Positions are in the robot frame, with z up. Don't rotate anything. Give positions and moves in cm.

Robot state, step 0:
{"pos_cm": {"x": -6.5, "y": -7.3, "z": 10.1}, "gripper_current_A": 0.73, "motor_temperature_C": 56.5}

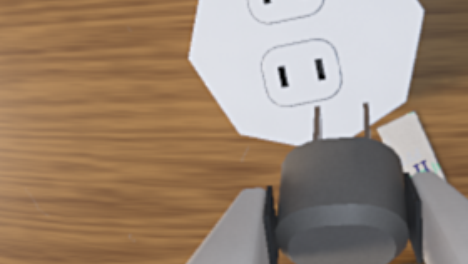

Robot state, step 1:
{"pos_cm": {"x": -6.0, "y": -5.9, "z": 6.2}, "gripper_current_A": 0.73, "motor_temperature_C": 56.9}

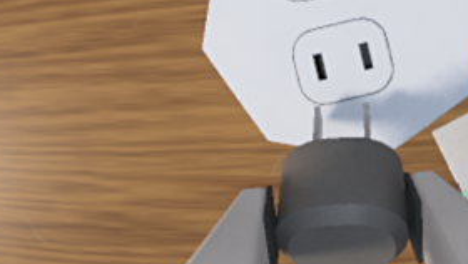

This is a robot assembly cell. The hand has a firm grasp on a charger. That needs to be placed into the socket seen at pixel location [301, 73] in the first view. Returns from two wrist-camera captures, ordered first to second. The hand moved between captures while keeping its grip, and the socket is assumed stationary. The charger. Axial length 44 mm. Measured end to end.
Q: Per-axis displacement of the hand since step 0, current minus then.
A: {"x": 0.5, "y": 1.4, "z": -3.9}
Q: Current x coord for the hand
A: -6.0 cm
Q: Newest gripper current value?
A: 0.73 A
